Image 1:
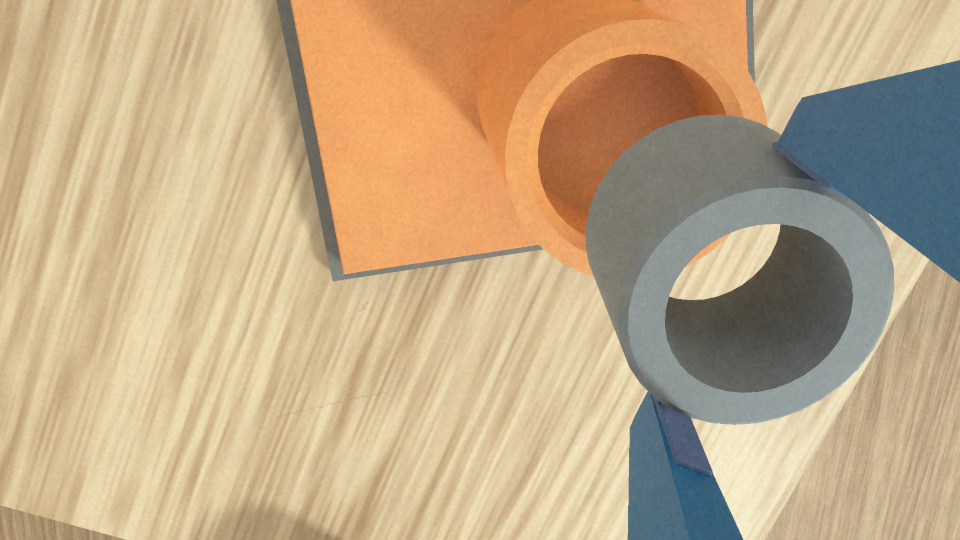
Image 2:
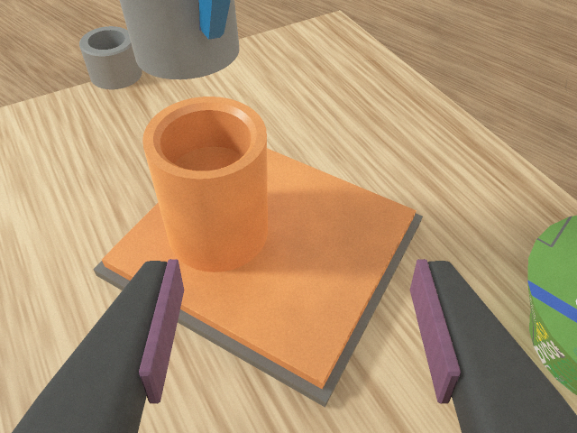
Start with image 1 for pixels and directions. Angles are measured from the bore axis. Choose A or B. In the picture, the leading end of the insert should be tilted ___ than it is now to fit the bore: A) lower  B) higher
A

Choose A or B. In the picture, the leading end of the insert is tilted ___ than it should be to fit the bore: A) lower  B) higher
B

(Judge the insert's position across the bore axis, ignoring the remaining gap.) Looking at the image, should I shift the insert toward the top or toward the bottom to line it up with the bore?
Shift it toward the top of the image.

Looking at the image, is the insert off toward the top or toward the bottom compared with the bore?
It's off toward the bottom of the image.

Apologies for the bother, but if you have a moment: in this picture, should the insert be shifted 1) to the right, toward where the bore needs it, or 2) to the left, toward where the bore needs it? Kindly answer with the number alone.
2
